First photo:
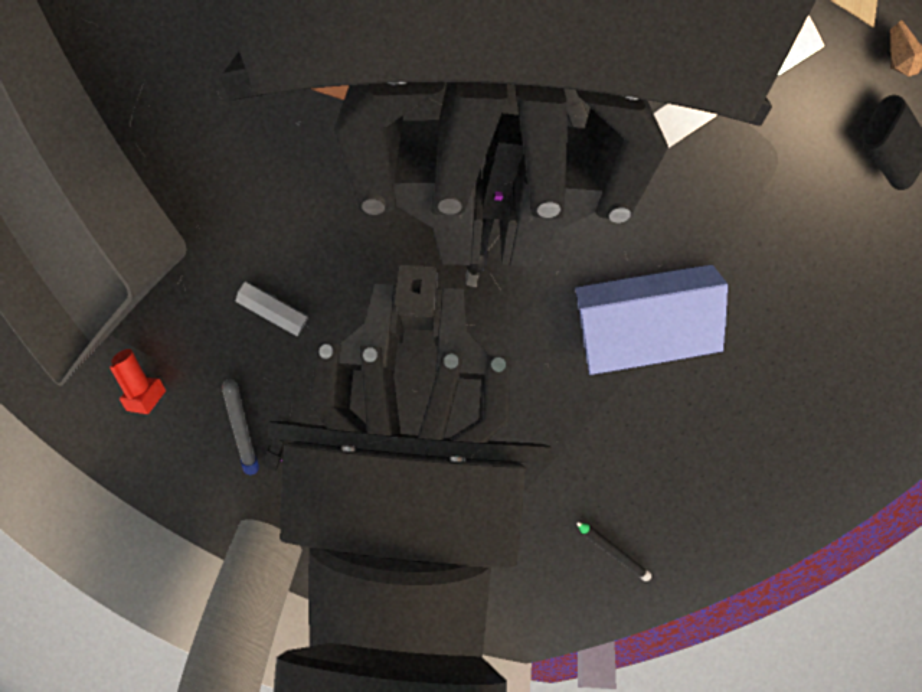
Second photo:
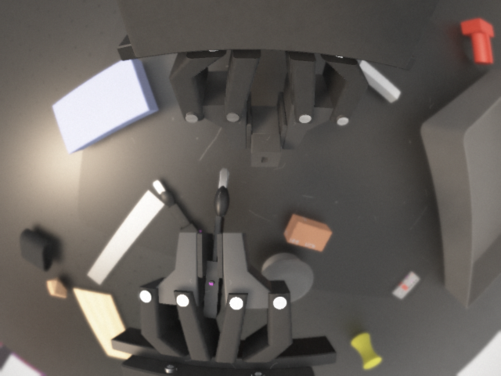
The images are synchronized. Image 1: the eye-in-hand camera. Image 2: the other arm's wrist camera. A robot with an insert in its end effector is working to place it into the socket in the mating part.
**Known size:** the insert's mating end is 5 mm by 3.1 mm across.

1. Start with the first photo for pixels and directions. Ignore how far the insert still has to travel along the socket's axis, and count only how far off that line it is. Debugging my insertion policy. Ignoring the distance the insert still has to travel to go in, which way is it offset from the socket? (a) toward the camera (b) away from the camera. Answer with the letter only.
a

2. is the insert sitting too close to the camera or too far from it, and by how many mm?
too close to the camera, 1 mm

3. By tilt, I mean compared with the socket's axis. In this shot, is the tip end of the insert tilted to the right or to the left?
It's tilted to the left.

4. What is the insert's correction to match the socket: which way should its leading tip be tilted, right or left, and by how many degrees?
Right, 6 degrees

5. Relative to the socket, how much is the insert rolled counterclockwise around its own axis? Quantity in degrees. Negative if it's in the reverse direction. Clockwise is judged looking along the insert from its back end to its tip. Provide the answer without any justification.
+3

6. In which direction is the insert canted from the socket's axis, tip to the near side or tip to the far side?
near side

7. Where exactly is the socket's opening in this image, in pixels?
[415, 286]

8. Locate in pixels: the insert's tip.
[470, 281]

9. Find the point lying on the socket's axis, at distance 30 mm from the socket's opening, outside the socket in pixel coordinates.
[406, 240]

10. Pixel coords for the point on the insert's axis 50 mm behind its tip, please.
[499, 167]

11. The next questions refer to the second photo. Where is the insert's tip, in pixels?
[225, 169]

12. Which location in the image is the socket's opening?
[265, 159]

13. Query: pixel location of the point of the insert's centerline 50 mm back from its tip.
[214, 288]

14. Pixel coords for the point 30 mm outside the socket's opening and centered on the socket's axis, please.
[267, 229]

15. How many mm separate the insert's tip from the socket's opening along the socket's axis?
4 mm

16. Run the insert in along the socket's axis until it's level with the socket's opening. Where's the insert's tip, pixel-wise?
[225, 161]

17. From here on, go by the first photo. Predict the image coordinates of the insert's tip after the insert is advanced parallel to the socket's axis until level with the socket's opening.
[469, 286]
